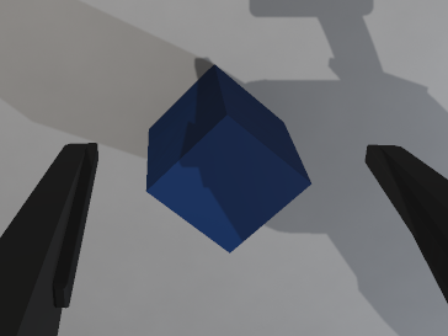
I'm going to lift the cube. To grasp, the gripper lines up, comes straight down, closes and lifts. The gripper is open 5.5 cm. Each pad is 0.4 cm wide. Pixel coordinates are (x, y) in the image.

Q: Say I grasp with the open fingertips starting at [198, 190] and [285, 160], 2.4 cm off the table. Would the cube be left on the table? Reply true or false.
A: true
